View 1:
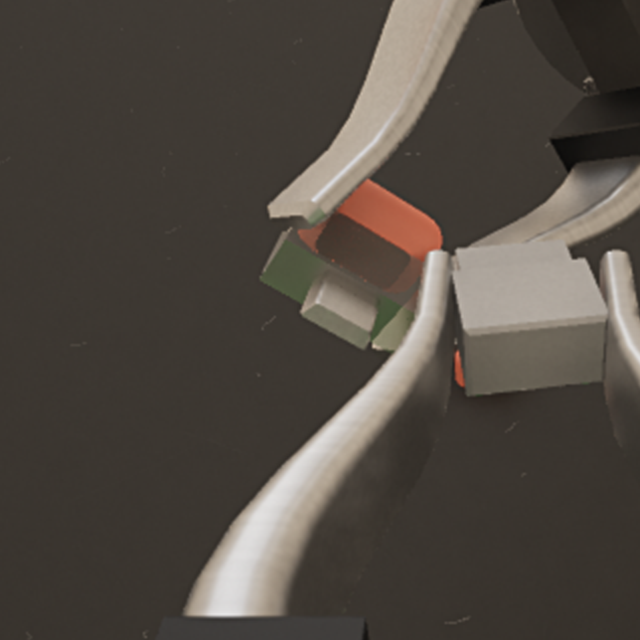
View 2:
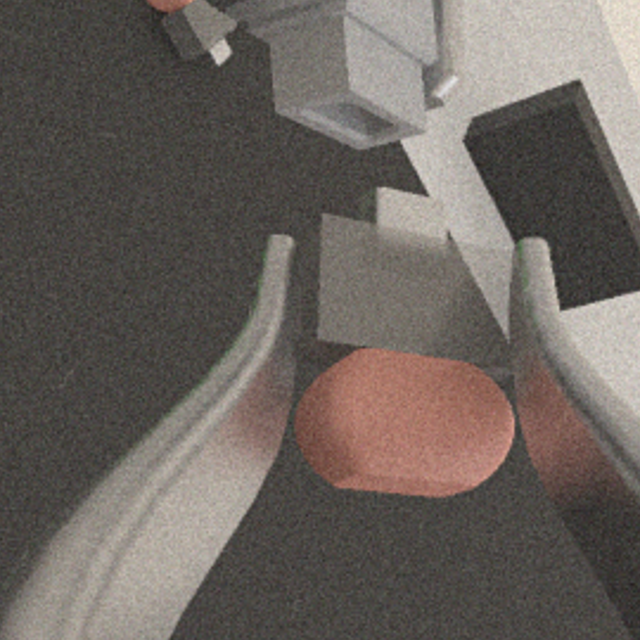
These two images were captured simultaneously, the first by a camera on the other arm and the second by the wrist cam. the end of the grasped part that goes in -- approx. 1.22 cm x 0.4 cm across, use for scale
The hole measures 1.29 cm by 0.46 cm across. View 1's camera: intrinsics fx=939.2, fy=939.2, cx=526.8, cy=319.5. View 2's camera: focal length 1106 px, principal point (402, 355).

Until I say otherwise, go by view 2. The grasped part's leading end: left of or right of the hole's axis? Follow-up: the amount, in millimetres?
Right, 5.2 mm

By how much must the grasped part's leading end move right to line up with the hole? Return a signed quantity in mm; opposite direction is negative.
-5.2

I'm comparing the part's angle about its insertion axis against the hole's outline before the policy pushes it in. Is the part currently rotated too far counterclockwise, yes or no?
Yes.

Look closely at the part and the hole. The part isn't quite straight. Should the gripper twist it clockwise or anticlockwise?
clockwise

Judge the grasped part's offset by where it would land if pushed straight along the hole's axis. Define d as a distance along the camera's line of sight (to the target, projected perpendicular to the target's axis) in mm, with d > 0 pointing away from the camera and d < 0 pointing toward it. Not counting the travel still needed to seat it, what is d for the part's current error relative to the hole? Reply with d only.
28.8

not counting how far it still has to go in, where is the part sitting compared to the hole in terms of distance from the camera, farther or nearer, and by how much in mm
farther, 28.8 mm

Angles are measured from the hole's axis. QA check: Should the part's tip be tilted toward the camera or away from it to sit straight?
The tip should be tilted 10° toward the camera.

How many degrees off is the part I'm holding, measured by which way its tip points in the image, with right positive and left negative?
6°

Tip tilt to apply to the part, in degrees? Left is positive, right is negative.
+6°

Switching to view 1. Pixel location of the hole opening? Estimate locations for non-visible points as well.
(510, 268)

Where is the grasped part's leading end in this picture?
(338, 325)

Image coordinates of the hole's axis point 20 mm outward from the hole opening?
(492, 208)

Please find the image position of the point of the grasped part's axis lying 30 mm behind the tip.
(369, 232)

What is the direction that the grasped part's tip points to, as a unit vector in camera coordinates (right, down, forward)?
[-0.03, 0.57, -0.82]

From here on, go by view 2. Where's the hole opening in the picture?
(355, 122)

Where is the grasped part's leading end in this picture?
(406, 199)

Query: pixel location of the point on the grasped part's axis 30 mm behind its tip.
(404, 420)

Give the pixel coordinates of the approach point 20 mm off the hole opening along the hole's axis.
(371, 307)

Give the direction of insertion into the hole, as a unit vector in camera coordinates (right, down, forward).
[-0.09, -0.99, 0.12]

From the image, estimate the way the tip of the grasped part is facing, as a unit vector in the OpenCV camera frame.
[0.01, -0.96, 0.29]

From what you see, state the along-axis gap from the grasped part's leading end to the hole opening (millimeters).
1.2 mm

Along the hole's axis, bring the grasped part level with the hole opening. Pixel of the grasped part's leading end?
(405, 190)

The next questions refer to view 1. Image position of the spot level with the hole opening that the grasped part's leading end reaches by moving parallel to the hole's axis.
(338, 329)

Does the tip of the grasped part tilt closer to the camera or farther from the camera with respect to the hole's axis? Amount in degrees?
Closer, 1 degree

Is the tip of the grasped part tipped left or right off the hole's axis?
Left

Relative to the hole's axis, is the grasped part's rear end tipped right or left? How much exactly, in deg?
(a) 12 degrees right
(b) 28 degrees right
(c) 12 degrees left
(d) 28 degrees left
a
